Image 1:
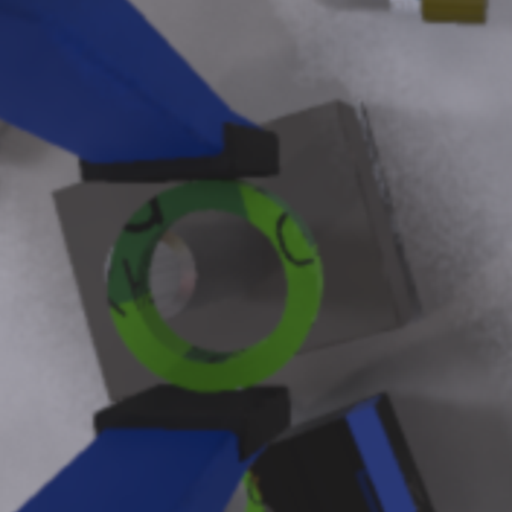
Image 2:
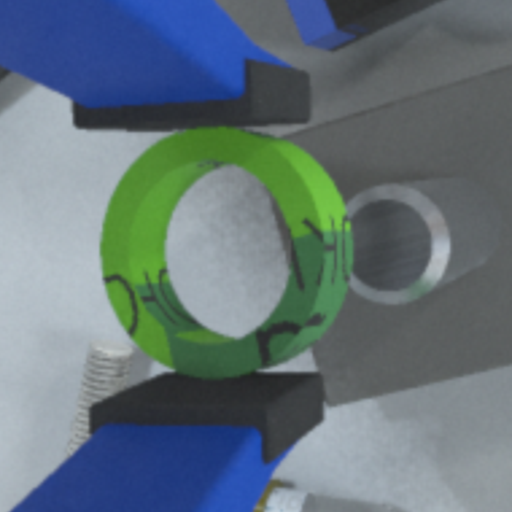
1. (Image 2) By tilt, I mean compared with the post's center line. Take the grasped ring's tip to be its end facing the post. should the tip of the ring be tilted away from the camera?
yes
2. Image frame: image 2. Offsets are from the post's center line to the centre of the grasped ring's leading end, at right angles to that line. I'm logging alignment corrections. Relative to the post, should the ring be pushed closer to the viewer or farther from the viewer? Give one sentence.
It should be pushed closer to the viewer.
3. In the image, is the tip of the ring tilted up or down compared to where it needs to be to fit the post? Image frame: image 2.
down
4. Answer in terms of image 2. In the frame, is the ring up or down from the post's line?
It's up from the line in the frame.
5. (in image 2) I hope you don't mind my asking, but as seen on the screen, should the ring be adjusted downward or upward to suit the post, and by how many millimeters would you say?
Downward, 4.2 mm
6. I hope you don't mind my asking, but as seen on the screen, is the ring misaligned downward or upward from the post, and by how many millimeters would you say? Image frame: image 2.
Upward, 4.2 mm
